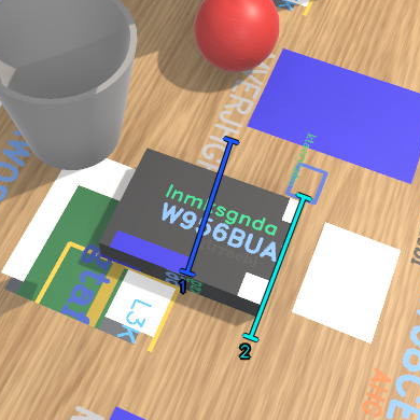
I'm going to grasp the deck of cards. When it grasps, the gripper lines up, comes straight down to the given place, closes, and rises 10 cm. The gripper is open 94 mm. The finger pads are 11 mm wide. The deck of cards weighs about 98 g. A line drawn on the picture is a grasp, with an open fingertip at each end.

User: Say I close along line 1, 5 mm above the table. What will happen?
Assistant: A finger hits the deck of cards on the way in.
